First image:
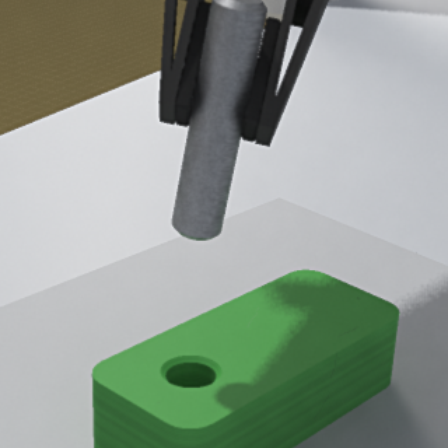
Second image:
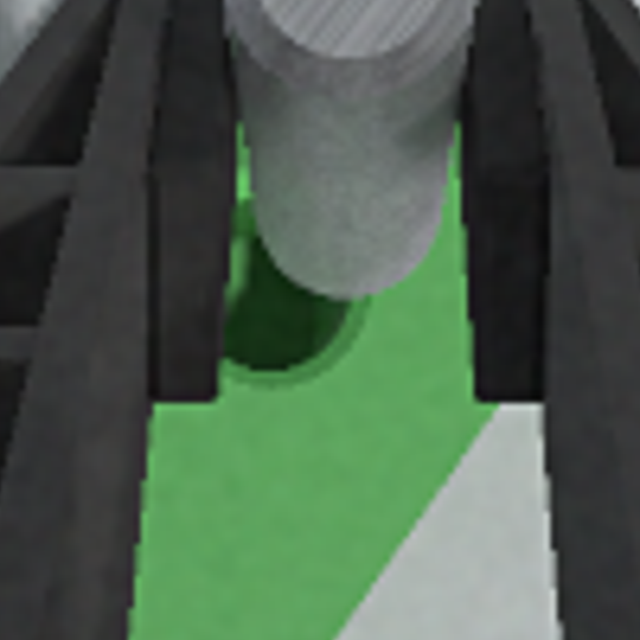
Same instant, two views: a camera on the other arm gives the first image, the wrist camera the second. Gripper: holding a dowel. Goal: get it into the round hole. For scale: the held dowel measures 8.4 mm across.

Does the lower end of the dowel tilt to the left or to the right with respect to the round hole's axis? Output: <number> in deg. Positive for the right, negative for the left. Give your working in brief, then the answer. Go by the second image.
Lower end at [348, 202]
30 mm back along its center line: [349, 34]
If it were straight, that would be at [477, 42]
The difference has a component of 125.9 px to the left
At about 27.92 px/mm, that's 125.9 / 27.92 = 4.5 mm
Its rear end leans asin(4.5 / 30) = 9° that way, so its lower end points to the right
Answer: 9
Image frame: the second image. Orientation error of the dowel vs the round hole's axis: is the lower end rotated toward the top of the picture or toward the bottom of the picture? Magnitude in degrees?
0°
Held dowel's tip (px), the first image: [195, 231]
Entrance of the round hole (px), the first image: [191, 371]
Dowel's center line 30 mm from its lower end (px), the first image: [229, 59]
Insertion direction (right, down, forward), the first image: [-0.08, 0.88, 0.47]
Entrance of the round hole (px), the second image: [271, 279]
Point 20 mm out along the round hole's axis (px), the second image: [326, 208]
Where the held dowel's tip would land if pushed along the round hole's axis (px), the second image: [271, 297]
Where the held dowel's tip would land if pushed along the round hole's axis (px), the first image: [191, 368]
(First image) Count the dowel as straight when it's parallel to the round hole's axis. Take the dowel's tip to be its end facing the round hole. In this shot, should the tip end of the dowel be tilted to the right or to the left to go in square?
It should be tilted to the right.
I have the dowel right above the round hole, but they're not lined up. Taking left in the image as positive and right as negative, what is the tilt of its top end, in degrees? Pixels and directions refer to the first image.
-9°
